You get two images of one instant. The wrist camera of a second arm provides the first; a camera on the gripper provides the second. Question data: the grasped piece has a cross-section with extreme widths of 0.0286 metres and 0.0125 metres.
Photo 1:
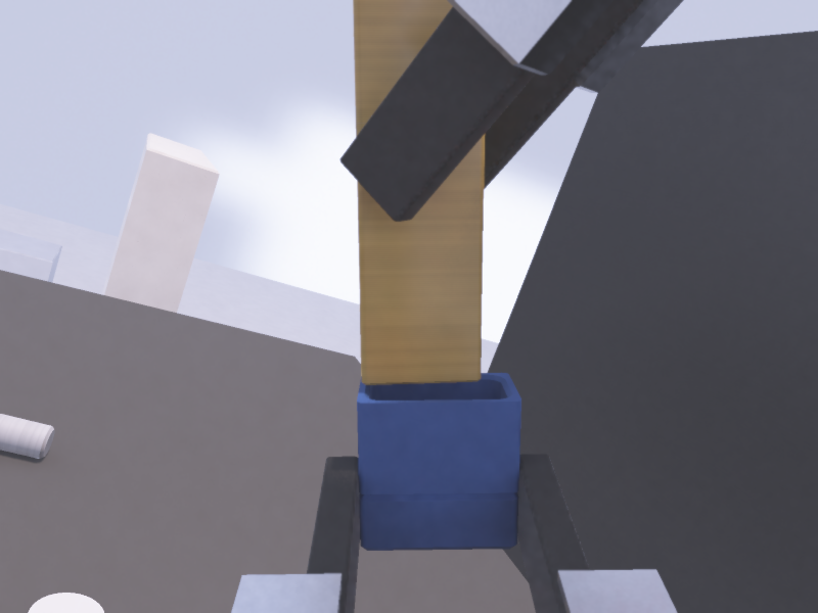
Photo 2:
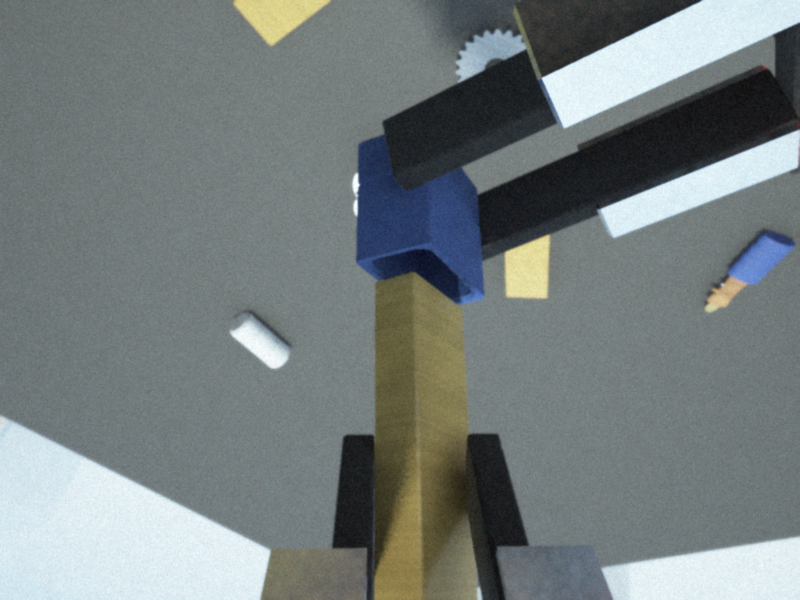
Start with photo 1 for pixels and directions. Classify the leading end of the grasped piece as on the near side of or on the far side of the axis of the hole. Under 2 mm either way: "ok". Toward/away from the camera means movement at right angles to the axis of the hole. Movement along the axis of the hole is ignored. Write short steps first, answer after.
Photo 1: tip at (419,376), hole at (437,386)
Photo 2: tip at (420,295), hole at (424,281)
Let g be the gap along the axis, d the offset away from photo 1's camera, and s the offset to the right in photo 1
s ≈ -4.3 mm
In photo 1 it looks 2.6 mm out along the axis: 0.95 g + 0.32 d = 2.6
In photo 2 it looks -1.1 mm across the axis (right is positive): -0.93 d - 0.38 s = -1.1
Solving: g = 1.7 mm, d = 2.9 mm
Answer: Far side
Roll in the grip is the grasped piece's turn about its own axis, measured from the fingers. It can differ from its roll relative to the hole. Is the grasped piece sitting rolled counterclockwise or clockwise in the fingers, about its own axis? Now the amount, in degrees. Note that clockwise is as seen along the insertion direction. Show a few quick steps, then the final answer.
Across its tip, its midline runs from (363,377) to (474,374)
Square in the fingers, that would run from (371,368) to (471,384)
So it's rolled about 32° counterclockwise
Answer: Counterclockwise, 32°
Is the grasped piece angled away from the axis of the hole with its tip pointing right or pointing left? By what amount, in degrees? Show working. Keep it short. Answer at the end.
Tip at (419,376)
50 mm back along its center line: (418,168)
If it were straight, that would be at (418,168)
The difference has a component of 0.0 px left
At about 4.35 px/mm, that's 0.0 / 4.35 = 0.0 mm
Its tail end leans asin(0.0 / 50) = 0° that way
Answer: 0°
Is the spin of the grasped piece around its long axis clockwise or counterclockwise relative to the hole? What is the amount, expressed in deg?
Counterclockwise, 4°
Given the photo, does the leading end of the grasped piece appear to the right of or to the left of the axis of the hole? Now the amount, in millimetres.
Left, 4.3 mm
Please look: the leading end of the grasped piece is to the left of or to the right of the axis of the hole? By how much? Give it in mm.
Left, 4.3 mm
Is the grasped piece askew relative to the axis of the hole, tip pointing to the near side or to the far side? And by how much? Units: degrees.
0°
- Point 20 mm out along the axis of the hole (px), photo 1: (437,305)
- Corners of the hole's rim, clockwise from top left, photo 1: (371,376), (499,375), (509,397), (368,399)
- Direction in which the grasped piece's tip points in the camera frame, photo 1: [0.01, 0.98, 0.21]
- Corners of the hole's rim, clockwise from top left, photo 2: (367,263), (426,248), (474,297), (422,308)
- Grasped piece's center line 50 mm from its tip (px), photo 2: (425,481)
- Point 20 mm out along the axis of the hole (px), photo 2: (426,351)
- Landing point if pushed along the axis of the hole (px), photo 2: (420,289)
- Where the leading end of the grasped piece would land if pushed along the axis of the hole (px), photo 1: (419,382)
